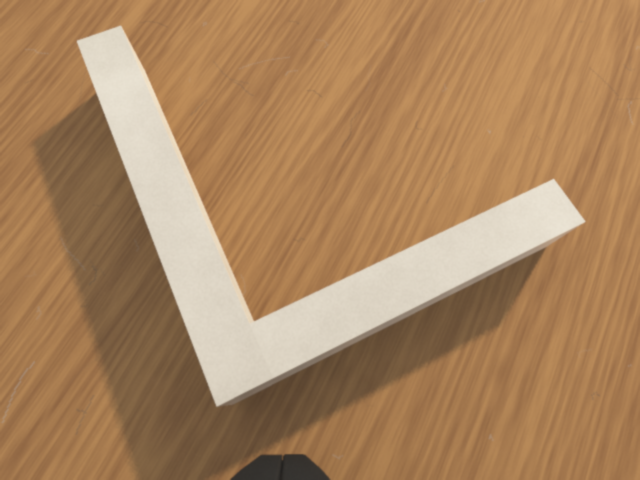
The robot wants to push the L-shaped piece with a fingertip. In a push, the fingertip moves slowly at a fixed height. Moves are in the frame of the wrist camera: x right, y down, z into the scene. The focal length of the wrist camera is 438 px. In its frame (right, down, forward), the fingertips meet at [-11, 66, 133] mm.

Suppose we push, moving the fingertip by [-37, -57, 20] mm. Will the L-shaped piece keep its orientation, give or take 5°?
No

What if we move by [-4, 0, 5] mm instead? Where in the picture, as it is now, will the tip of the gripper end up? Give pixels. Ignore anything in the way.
[272, 450]

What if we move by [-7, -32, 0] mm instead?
[260, 352]

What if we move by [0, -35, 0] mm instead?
[283, 343]
